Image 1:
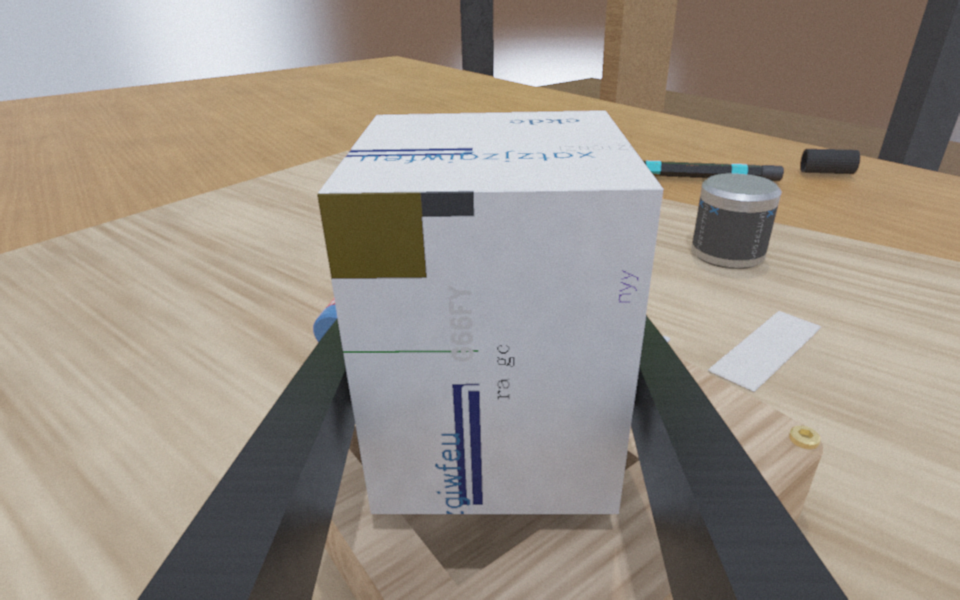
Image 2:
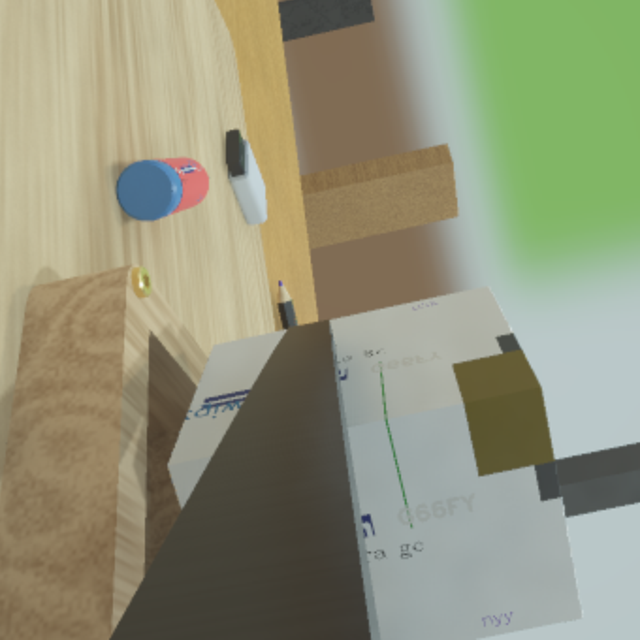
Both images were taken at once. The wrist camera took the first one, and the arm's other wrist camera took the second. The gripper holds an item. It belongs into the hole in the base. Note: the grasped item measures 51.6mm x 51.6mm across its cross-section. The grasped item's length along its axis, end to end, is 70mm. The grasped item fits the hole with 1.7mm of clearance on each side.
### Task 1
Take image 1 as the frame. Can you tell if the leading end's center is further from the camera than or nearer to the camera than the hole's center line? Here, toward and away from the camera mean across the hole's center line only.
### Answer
Nearer

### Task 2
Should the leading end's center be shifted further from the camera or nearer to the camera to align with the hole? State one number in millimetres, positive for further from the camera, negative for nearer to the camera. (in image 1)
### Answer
1

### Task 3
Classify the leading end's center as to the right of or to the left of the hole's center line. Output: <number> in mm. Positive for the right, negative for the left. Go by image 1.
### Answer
3

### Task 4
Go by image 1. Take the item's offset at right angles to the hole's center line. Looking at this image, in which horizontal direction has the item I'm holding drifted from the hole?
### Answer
To the right.

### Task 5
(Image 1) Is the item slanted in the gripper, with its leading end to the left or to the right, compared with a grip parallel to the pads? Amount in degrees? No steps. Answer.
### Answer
Right, 1 degree
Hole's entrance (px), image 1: (484,446)
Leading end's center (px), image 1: (494,429)
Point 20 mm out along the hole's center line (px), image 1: (482,384)
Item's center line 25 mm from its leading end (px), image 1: (492,345)
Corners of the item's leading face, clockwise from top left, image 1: (403,367), (585,366), (618,514), (371,514)
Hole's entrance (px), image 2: (192,490)
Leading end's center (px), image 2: (224,497)
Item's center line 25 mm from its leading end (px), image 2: (332,474)
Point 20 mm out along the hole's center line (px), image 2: (278,472)
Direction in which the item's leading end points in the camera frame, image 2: [-0.98, 0.22, 0.03]
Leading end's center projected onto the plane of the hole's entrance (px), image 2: (194,503)
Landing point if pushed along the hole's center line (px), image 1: (494,449)
